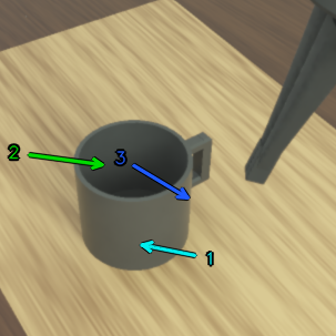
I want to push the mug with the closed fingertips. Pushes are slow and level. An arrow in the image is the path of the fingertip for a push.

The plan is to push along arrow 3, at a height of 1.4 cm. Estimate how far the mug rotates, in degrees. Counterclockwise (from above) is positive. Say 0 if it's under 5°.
-24
